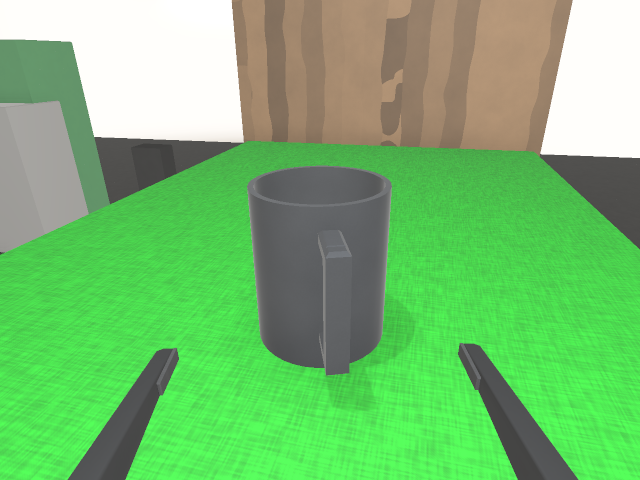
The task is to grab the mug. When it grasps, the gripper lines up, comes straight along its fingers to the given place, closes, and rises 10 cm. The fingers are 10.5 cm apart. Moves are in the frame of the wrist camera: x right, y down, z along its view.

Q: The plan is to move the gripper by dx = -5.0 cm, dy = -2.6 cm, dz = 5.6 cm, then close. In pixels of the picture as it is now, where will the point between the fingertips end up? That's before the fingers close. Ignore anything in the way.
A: (221, 271)

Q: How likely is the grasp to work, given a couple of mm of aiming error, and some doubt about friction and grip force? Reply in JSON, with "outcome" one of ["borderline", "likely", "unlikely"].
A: {"outcome": "unlikely"}

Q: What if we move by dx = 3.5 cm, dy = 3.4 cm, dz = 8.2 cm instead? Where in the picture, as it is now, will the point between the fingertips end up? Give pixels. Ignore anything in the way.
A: (379, 370)

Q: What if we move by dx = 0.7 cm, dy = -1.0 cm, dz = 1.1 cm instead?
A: (337, 317)

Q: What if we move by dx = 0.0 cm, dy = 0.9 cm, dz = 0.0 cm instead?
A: (318, 375)

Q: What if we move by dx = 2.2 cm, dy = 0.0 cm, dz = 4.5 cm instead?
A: (364, 325)
